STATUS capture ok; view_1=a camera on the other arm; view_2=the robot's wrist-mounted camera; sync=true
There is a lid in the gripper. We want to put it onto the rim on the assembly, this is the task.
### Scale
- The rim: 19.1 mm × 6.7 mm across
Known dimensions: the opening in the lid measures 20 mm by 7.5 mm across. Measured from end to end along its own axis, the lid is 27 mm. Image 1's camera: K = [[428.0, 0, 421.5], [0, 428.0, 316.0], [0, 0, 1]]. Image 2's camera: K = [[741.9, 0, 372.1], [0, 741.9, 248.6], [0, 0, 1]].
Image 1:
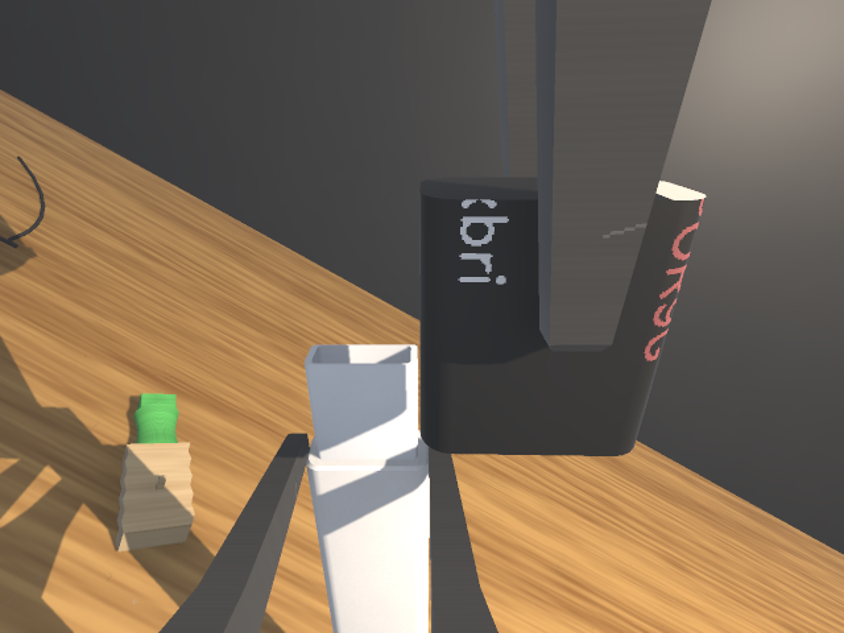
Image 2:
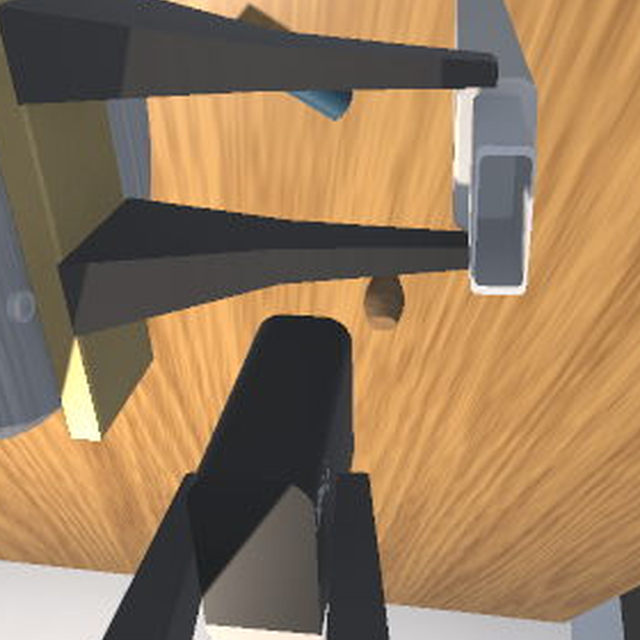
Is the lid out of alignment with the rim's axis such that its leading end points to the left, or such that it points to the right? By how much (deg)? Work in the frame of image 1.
0 degrees
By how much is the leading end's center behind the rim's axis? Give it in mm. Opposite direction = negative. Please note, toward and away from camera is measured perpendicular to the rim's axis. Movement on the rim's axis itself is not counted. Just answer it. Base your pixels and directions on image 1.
-23.2
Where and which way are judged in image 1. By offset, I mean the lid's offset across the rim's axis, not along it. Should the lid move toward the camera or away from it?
away
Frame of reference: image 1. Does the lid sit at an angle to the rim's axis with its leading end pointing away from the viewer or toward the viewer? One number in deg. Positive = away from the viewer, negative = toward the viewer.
0
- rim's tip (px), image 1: x=362, y=354
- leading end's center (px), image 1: x=521, y=421
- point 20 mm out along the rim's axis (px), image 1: x=354, y=242
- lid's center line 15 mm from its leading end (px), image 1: x=536, y=307
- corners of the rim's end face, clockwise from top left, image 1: x=312, y=344, x=417, y=344, x=417, y=364, x=302, y=364
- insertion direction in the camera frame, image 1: [0.00, 0.90, 0.44]
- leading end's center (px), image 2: x=307, y=394
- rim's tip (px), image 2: x=502, y=224
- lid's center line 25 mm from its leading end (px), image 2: x=262, y=554
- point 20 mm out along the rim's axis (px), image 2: x=513, y=314
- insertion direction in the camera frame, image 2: [0.10, -0.45, 0.89]
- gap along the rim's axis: 5.0 mm
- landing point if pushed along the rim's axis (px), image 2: x=314, y=371
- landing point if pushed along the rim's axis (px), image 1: x=517, y=452
